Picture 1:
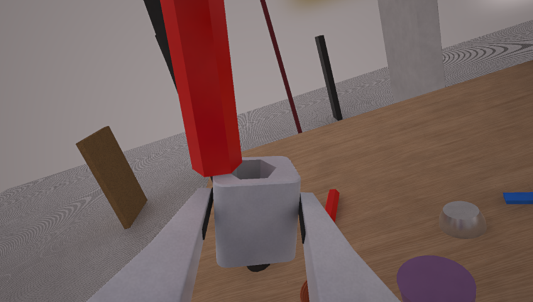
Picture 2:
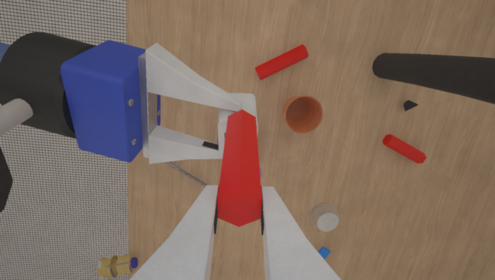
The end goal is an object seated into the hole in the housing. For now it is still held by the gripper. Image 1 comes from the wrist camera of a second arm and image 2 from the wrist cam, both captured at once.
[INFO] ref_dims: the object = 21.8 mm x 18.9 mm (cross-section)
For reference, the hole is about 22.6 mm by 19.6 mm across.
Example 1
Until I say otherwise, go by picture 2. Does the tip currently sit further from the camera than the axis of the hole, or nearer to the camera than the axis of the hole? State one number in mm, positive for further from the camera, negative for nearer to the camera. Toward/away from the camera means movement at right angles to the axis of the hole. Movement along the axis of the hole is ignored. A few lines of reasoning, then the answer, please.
Picture 2: tip at x=241, y=123, hole at x=237, y=139
Picture 1: tip at x=217, y=165, hole at x=251, y=168
Let g be the gap along the axis, d the offset away from picture 2's camera, and s the offset to the right in picture 2
s ≈ 2.6 mm
In picture 2 it looks -10.9 mm out along the axis: 0.59 g + 0.81 d - 0.01 s = -10.9
In picture 1 it looks 1.4 mm out along the axis: 0.91 g + 0.06 d + 0.42 s = 1.4
Solving: g = 1.3 mm, d = -14.4 mm
Answer: -14.4
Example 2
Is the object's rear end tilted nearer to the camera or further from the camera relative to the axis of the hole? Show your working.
Tip at x=241, y=123
50 mm back along its center line: x=240, y=167
If it were straight, that would be at x=242, y=174
The difference has a component of 6.8 px nearer to the camera
At about 1.38 px/mm, that's 6.8 / 1.38 = 4.9 mm
Its rear end leans asin(4.9 / 50) = 6° that way, so its tip points further from the camera
Answer: Nearer
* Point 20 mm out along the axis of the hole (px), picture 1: x=251, y=124
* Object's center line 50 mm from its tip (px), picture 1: x=199, y=44
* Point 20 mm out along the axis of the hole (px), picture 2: x=237, y=157
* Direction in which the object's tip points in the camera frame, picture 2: [-0.01, -0.51, 0.86]
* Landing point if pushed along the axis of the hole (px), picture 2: x=241, y=122
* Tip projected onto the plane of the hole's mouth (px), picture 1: x=217, y=168
